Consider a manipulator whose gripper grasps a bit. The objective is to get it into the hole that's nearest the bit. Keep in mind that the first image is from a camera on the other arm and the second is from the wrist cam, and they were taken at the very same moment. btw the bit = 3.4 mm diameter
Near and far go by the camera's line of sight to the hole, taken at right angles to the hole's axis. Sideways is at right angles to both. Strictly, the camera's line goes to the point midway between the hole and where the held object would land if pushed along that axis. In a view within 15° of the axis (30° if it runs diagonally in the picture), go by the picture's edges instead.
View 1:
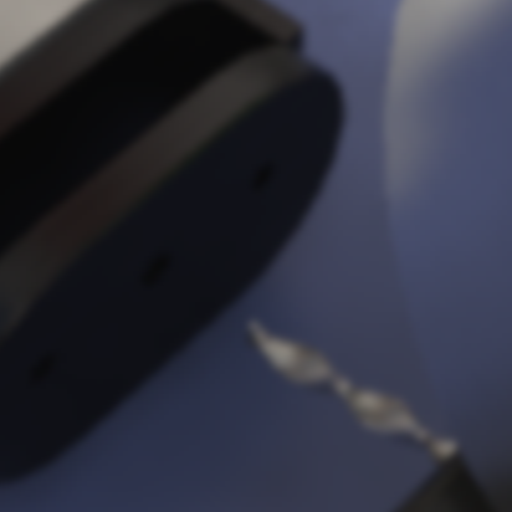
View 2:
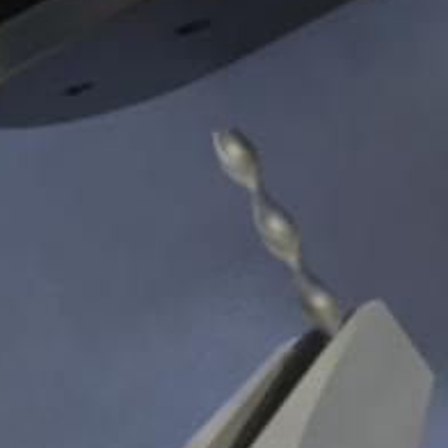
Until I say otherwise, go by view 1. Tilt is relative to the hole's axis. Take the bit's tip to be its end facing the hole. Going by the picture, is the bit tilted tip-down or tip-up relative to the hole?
tip-down
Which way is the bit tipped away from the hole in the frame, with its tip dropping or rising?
dropping
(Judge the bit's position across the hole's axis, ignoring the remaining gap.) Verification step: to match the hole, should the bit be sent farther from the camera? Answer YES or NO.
YES
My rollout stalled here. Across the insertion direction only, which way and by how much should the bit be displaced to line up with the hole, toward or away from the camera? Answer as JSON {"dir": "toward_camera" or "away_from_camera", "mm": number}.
{"dir": "away_from_camera", "mm": 2}
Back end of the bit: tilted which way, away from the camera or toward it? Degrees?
Away from the camera, 2°
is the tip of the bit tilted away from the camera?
no
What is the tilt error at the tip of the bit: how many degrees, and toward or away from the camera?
2° toward the camera
